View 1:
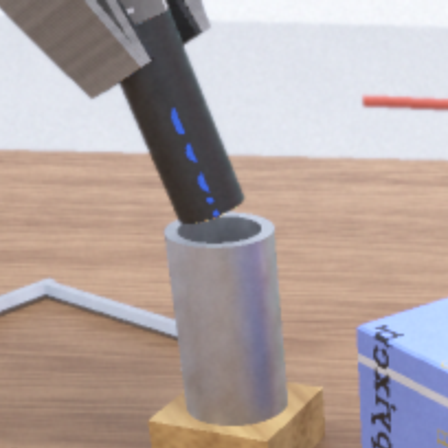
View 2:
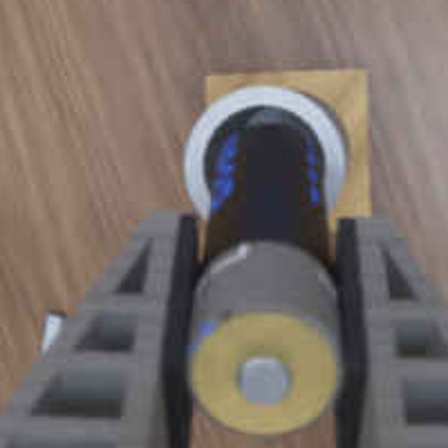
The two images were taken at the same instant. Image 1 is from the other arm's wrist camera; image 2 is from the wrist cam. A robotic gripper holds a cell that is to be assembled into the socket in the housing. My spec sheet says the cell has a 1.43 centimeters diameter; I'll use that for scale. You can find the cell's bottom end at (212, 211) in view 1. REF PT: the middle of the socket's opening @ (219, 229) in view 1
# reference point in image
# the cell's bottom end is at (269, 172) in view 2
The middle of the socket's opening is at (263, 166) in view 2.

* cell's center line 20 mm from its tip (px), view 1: (171, 112)
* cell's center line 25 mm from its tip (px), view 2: (267, 253)
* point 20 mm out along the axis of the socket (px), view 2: (245, 178)
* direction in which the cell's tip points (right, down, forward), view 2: [-0.04, -0.44, 0.90]
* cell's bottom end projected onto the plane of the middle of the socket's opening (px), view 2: (272, 170)
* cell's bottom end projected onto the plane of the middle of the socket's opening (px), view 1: (214, 230)

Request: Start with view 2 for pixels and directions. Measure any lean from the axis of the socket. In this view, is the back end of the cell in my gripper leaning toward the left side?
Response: No

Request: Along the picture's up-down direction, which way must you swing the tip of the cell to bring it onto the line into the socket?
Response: Downward

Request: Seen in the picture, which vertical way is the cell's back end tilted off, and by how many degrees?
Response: Down, 17°

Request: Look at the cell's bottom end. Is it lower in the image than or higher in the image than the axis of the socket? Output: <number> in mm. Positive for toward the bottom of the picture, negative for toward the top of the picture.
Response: 0

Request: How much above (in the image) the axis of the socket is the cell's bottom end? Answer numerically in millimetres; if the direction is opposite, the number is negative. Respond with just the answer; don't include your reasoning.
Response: 0

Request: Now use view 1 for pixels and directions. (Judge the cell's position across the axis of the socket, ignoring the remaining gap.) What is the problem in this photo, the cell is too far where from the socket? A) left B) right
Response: A

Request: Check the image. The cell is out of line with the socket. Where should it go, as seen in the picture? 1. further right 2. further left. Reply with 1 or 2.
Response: 1
